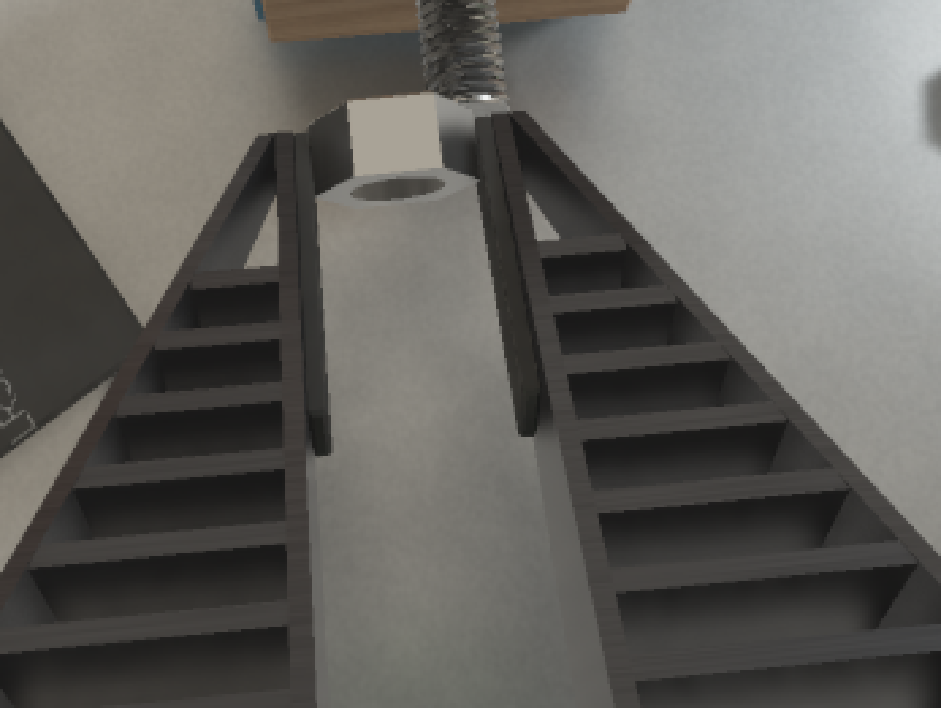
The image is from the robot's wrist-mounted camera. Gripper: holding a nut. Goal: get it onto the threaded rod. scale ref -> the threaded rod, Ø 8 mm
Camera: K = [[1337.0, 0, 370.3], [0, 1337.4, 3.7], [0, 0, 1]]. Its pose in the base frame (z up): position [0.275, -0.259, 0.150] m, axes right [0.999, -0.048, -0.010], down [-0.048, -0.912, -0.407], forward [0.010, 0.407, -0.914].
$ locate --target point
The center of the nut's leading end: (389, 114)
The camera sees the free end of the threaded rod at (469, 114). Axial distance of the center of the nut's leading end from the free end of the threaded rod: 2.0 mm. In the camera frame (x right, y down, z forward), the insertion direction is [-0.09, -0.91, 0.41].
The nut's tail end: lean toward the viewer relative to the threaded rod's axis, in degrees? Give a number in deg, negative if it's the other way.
-3
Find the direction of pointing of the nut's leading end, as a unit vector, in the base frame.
[-0.05, 1.00, 0.06]
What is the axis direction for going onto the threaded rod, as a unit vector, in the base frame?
[-0.04, 1.00, 0.00]
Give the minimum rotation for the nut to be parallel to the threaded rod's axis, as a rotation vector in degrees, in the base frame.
[-3, 0, -1]
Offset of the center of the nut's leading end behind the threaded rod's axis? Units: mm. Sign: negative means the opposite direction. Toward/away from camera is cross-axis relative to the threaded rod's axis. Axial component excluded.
-8.4
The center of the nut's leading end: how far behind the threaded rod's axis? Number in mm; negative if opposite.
-8.4
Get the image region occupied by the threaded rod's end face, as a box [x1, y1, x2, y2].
[430, 100, 509, 128]
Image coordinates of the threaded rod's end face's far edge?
(470, 127)
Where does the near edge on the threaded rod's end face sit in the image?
(469, 101)
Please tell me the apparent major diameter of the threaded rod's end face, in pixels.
80 px
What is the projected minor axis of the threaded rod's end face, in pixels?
26 px
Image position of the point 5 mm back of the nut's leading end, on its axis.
(395, 169)
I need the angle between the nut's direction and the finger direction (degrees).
23°
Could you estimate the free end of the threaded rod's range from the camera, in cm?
12.9 cm
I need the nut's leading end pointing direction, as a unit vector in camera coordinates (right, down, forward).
[-0.10, -0.93, 0.35]
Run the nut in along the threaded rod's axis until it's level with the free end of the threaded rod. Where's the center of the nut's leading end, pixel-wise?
(387, 93)
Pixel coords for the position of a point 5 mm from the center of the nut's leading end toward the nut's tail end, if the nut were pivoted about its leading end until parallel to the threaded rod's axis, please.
(394, 168)
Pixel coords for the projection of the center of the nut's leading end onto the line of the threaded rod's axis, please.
(472, 134)
